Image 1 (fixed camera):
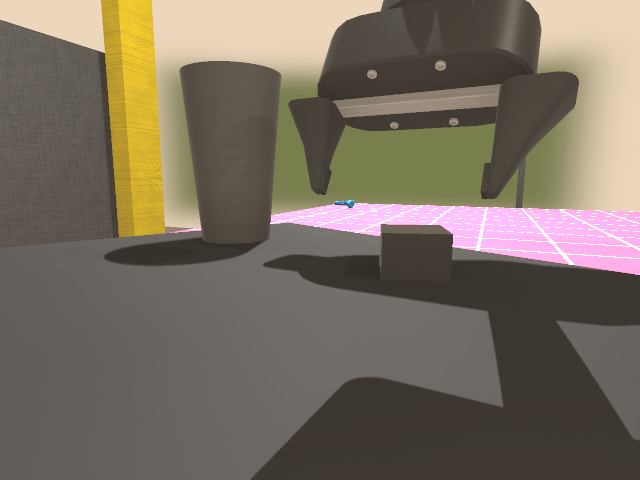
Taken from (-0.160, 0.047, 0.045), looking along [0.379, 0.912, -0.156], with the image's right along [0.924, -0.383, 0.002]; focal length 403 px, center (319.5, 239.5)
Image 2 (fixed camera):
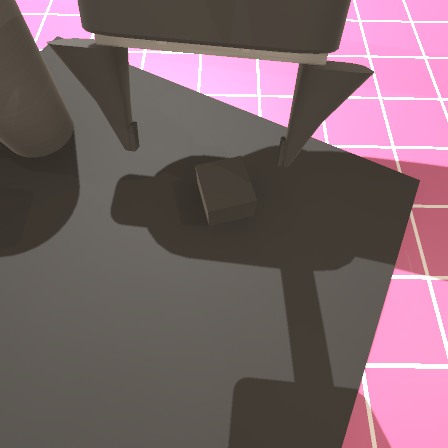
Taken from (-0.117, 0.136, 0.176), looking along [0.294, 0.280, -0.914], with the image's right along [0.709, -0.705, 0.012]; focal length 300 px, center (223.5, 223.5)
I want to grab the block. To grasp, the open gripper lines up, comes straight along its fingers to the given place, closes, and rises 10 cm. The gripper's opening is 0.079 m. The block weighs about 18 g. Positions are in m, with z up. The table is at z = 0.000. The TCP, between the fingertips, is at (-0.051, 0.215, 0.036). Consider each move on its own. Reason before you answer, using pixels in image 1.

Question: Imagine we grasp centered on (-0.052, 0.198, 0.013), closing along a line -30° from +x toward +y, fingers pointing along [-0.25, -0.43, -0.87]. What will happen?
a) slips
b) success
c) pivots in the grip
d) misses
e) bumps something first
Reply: Open fingertips: (325, 245) and (503, 249)
Their height above the table: 0.013 m
Way in: clear.
The fingers overlap it by 0.011 m from their tips.
Width at the pads: 0.029 m
Once gripped, the pads press on it head-on.
Weight: about 18 g
Center of mass: (412, 250)
The pads can hold that.
Answer: b

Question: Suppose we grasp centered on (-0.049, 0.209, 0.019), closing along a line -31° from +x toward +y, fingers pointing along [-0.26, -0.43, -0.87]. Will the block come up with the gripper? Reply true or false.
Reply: Open fingertips: (322, 228) and (490, 232)
Their height above the table: 0.019 m
Way in: clear.
The fingers overlap it by 0.004 m from their tips.
Width at the pads: 0.029 m
Once gripped, the pads press on it head-on.
Weight: about 18 g
Center of mass: (412, 250)
The pads can hold that.
Answer: true
